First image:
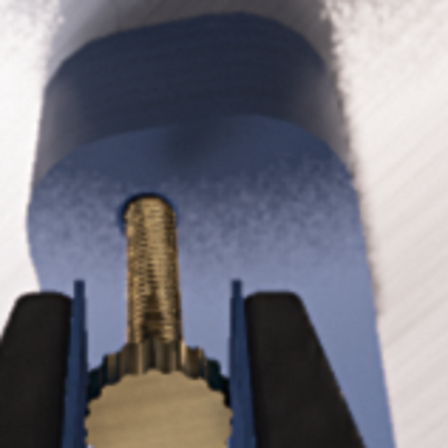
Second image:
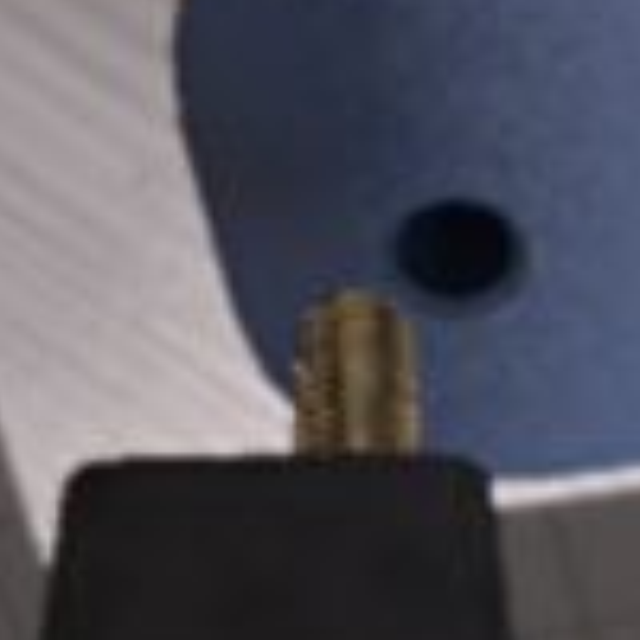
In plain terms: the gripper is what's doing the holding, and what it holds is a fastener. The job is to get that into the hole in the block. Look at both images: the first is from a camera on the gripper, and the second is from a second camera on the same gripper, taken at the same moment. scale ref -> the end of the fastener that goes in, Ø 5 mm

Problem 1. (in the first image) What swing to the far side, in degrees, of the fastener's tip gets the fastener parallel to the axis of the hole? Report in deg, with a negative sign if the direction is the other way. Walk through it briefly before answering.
If it were straight, the fastener would be seen about 35° from end-on
It's seen about 35° from end-on
Its tail end leans 35 - 35 = 0°
So: 0
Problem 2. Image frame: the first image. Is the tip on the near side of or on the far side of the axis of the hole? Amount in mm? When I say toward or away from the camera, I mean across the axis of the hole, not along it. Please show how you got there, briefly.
The first image: tip at (150, 217), hole at (147, 218)
The second image: tip at (354, 334), hole at (455, 258)
Let g be the gap along the axis, d the offset away from the first image's camera, and s the offset to the right in the first image
s ≈ 0.3 mm
In the first image it looks 0.0 mm out along the axis: 0.57 g + 0.82 d = 0.0
In the second image it looks -4.3 mm across the axis (right is positive): 1.0 d + 0.04 s = -4.3
Solving: g = 6.2 mm, d = -4.3 mm
So: 4.3 mm to the near side
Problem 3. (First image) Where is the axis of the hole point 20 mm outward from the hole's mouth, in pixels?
(146, 344)
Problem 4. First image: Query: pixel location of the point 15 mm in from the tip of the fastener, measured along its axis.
(154, 315)
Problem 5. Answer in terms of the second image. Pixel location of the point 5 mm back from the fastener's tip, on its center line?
(352, 403)
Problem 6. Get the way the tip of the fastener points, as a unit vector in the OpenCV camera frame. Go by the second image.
[0.06, -0.57, 0.82]
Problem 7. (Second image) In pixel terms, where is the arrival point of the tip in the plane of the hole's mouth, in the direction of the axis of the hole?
(356, 250)
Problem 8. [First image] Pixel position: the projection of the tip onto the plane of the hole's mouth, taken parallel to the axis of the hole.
(150, 182)
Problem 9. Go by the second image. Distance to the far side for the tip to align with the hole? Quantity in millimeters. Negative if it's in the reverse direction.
0.4
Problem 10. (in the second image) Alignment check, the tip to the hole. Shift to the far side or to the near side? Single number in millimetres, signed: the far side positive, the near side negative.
0.4
